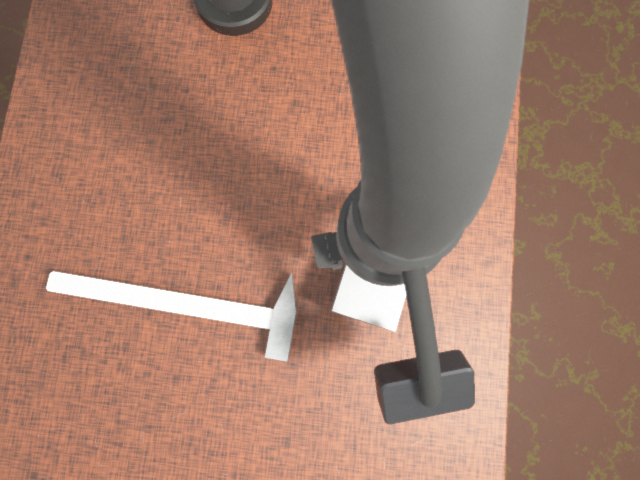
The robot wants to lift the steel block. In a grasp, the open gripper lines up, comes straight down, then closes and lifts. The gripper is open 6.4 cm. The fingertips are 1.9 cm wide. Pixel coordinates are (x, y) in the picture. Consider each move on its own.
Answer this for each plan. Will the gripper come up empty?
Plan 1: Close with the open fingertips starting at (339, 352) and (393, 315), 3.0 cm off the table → Yes.
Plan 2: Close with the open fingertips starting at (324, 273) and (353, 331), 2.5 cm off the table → Yes.
